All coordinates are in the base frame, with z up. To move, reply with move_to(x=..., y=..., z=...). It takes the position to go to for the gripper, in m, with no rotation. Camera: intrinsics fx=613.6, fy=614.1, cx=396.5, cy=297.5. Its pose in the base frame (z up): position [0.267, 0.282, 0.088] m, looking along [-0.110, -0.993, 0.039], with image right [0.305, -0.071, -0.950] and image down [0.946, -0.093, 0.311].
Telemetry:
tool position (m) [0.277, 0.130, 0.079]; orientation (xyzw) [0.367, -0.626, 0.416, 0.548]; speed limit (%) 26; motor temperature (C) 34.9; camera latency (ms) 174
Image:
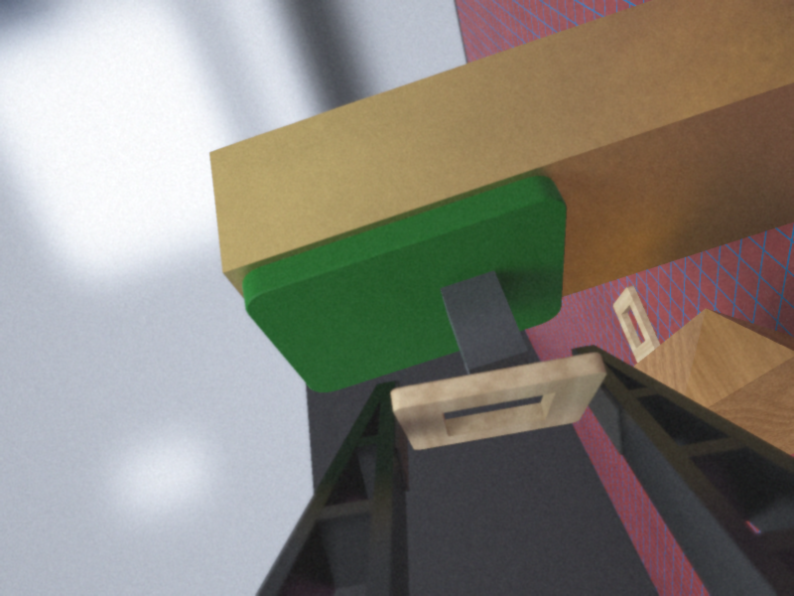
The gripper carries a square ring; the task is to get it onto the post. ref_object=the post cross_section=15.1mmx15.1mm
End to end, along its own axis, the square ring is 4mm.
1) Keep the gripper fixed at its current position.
move_to(x=0.277, y=0.130, z=0.079)

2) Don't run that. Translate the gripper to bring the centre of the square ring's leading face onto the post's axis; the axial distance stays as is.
move_to(x=0.283, y=0.118, z=0.074)
